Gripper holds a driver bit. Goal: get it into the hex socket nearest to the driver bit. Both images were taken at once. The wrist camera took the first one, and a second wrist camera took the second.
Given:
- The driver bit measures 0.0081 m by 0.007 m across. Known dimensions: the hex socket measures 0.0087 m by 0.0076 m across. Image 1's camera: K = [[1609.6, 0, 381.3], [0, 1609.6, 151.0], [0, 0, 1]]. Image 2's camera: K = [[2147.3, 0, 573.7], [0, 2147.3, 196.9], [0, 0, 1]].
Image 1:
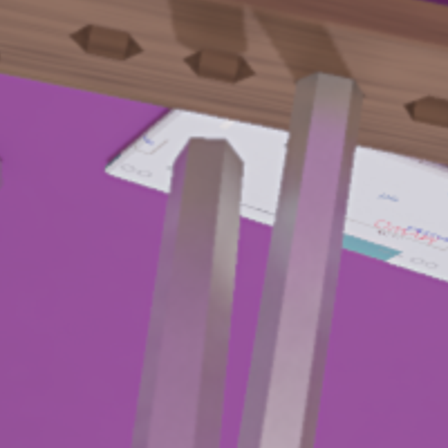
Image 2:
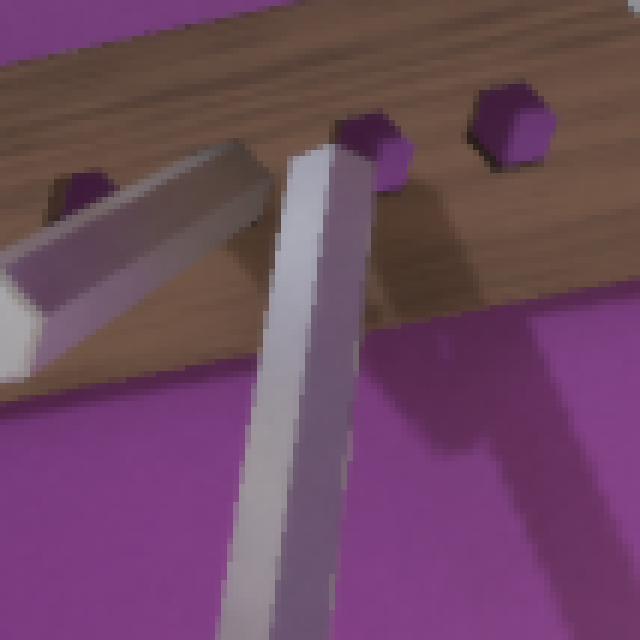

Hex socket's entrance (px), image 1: [219, 66]
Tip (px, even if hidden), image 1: [209, 159]
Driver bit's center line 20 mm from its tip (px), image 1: [195, 278]
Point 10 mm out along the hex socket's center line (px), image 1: [205, 144]
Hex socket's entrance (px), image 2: [367, 157]
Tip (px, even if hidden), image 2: [333, 177]
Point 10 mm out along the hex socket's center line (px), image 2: [346, 172]
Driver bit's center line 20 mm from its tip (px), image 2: [313, 334]
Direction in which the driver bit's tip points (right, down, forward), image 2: [-0.01, -0.61, 0.79]
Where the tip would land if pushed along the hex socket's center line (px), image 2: [359, 159]
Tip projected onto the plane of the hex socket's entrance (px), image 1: [226, 67]

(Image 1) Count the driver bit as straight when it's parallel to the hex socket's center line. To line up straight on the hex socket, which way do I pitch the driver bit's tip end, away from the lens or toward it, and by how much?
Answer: Toward the lens, 29.2°

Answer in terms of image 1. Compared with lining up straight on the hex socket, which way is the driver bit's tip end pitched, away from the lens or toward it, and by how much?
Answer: Away from the lens, 29.2°

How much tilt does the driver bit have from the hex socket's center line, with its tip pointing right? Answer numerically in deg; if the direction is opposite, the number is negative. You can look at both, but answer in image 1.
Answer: -2.2

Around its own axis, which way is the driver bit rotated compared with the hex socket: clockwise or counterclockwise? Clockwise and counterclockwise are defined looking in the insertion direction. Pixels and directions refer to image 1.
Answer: Counterclockwise

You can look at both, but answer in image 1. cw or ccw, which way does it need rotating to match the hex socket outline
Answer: cw
